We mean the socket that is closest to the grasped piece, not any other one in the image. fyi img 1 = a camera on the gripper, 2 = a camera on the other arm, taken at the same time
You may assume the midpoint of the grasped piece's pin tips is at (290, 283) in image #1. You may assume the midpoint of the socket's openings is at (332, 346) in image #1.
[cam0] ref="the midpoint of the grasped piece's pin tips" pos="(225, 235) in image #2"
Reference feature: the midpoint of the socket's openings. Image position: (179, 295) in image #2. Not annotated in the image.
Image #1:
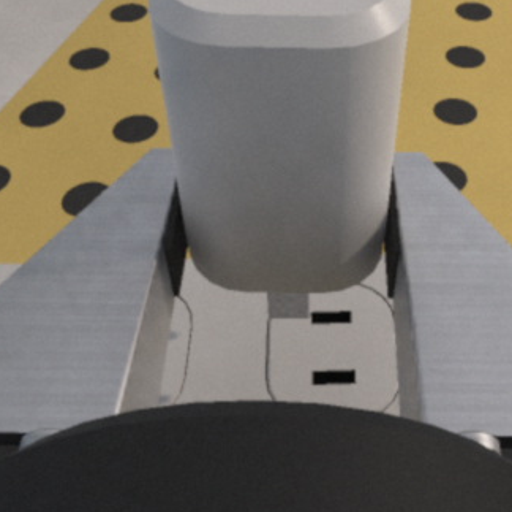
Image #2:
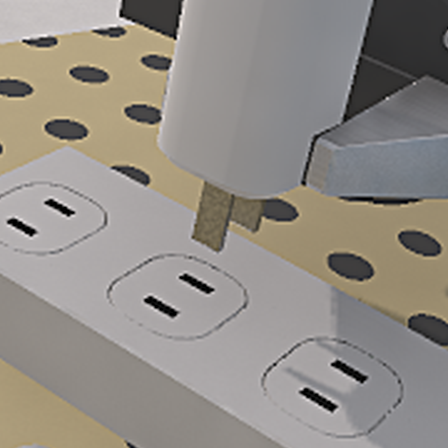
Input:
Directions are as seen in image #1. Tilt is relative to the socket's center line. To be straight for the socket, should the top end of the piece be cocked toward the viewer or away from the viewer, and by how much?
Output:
Away from the viewer, 2°

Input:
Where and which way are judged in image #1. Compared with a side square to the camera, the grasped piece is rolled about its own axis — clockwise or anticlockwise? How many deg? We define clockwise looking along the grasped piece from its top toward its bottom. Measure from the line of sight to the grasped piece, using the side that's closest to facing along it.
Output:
3° clockwise

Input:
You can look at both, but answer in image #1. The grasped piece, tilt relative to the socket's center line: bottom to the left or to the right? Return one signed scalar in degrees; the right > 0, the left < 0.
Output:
-1

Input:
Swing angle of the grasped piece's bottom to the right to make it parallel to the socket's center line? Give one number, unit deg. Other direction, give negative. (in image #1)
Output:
1

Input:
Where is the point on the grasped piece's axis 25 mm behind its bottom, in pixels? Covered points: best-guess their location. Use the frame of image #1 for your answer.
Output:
(287, 174)

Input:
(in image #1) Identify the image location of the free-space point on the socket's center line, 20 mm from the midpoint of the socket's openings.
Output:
(332, 274)

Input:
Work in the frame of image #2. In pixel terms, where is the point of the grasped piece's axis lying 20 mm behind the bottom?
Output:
(247, 143)

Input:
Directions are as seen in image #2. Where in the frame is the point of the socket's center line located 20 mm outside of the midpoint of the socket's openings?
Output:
(198, 212)

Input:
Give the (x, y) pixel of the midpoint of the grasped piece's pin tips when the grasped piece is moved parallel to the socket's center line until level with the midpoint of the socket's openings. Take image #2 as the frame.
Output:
(206, 310)

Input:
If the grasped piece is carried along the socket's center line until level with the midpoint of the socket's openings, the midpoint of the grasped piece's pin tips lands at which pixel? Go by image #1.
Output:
(293, 347)

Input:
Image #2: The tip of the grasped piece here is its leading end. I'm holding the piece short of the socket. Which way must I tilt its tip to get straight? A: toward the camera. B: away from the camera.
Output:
B
